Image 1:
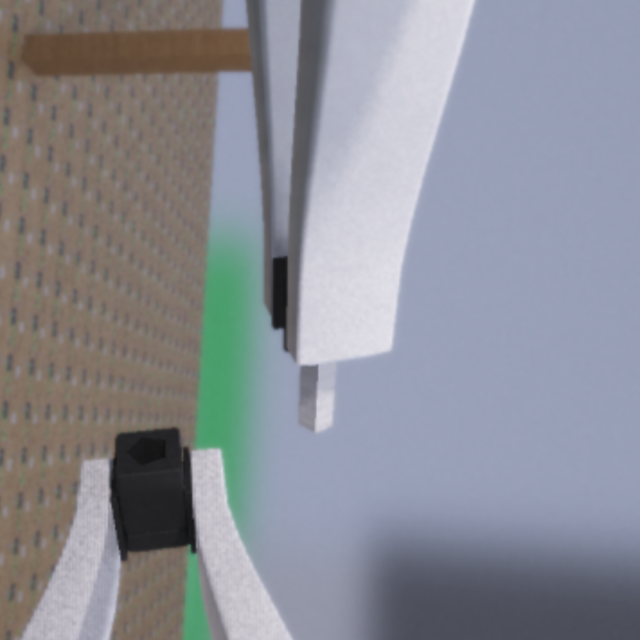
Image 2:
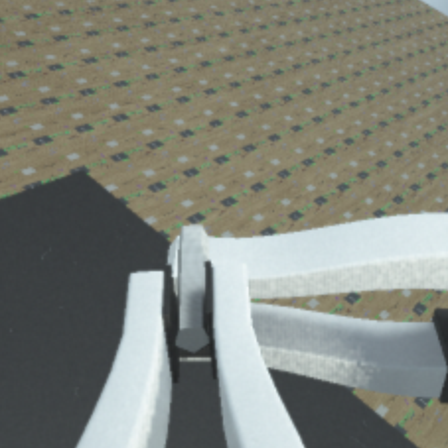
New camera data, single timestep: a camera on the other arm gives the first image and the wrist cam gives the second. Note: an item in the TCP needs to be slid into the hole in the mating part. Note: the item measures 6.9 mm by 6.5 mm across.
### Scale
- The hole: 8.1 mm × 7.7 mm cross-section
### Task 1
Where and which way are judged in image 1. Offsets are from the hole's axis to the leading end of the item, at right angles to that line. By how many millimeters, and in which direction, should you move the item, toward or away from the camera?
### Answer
4.6 mm toward the camera
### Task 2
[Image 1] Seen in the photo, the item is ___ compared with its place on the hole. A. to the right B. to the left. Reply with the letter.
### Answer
A
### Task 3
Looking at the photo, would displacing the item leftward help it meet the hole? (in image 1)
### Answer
Yes
